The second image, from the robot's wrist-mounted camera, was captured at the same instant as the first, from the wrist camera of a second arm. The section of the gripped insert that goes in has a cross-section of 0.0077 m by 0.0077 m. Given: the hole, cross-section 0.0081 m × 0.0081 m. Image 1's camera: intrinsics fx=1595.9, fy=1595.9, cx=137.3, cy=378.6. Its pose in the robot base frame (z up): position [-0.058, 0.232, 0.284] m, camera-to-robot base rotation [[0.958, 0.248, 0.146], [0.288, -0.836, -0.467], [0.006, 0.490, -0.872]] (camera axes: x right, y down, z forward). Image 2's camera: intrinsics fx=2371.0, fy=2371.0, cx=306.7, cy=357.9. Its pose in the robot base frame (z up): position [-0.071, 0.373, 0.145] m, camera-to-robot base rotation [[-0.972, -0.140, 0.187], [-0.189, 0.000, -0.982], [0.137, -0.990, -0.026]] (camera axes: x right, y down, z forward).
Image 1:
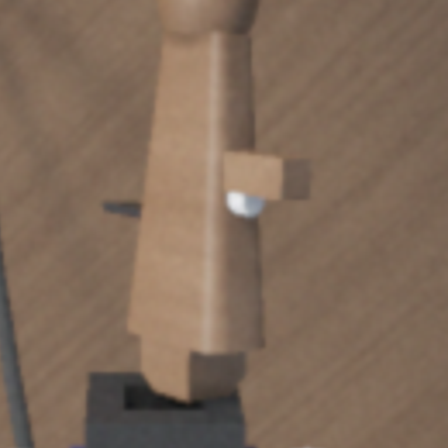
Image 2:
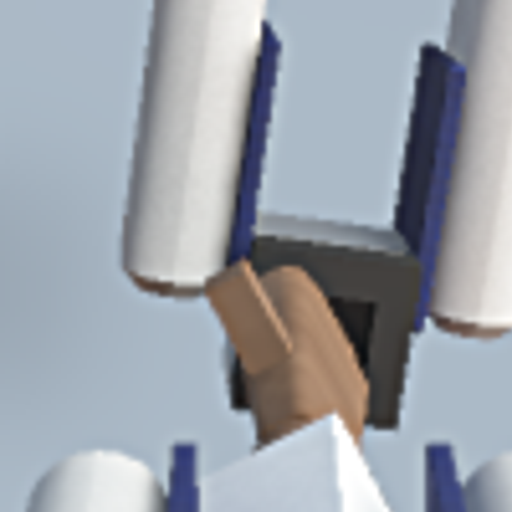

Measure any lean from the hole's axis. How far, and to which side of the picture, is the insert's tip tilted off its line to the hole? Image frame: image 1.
2° to the left
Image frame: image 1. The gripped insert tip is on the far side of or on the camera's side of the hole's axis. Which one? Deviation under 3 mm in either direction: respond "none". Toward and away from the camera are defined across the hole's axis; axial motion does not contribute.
none
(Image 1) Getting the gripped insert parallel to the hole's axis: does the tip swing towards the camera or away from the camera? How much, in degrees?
7° away
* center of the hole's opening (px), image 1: [163, 396]
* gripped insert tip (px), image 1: [192, 392]
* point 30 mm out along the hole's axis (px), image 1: [164, 105]
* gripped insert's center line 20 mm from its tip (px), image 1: [200, 197]
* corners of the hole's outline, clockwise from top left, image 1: [123, 383], [201, 383], [204, 410], [124, 410]
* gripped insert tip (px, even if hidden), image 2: [298, 329]
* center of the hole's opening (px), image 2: [327, 339]
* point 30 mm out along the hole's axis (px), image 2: [358, 414]
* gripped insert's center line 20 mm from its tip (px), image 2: [302, 401]
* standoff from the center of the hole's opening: 1 mm
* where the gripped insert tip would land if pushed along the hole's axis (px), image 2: [297, 328]
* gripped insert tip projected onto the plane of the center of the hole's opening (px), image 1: [192, 398]
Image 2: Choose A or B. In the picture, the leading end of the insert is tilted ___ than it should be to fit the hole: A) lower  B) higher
B
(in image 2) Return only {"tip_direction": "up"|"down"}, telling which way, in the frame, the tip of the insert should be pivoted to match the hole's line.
{"tip_direction": "down"}
